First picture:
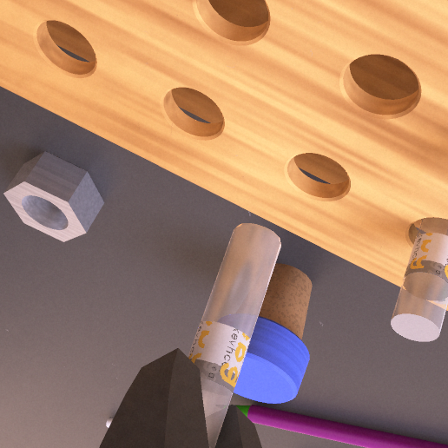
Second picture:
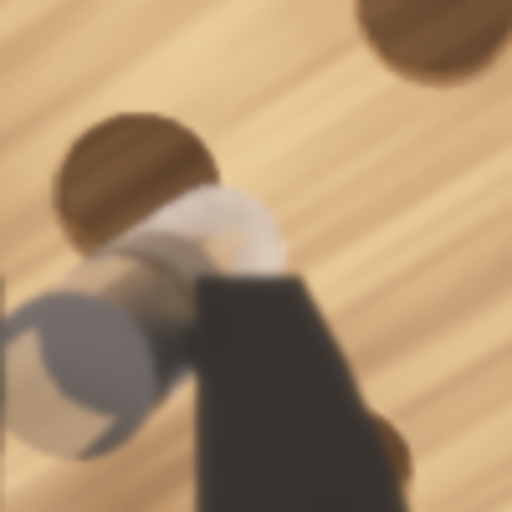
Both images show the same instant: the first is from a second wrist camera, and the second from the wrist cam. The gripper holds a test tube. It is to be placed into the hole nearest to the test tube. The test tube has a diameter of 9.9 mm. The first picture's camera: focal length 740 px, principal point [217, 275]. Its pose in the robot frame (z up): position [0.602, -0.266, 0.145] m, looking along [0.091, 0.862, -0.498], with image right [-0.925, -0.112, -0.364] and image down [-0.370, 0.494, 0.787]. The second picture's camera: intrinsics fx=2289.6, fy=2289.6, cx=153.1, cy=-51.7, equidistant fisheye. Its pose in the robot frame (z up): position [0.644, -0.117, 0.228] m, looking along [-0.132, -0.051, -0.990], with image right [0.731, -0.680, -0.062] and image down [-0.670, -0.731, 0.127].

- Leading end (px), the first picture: [258, 234]
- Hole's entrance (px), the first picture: [317, 177]
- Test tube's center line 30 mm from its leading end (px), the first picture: [209, 376]
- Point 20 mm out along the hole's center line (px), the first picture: [287, 249]
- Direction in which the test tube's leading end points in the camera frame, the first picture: [0.32, -0.88, 0.34]
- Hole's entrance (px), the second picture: [139, 193]
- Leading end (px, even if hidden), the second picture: [220, 250]
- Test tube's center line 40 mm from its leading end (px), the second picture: [80, 367]
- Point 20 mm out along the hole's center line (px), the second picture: [121, 255]
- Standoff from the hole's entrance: 22.3 mm
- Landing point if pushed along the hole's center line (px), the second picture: [229, 181]
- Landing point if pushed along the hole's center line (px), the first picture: [293, 154]

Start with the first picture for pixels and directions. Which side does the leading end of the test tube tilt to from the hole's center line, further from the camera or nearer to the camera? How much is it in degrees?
Nearer, 10°

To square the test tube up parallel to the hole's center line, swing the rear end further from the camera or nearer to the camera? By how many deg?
Nearer, 10°

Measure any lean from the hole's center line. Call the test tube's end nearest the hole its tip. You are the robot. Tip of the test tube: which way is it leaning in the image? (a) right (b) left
b

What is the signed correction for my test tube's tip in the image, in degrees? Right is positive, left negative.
4°

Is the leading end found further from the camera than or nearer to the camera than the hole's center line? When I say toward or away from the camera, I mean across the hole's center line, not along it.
Nearer

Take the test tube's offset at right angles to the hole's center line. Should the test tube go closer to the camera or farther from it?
Farther

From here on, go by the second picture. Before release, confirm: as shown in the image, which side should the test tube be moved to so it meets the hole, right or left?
Left

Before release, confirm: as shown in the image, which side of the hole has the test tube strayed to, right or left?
Right

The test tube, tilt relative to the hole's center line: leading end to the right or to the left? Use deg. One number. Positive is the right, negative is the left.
10

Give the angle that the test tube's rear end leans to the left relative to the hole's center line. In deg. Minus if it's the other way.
10
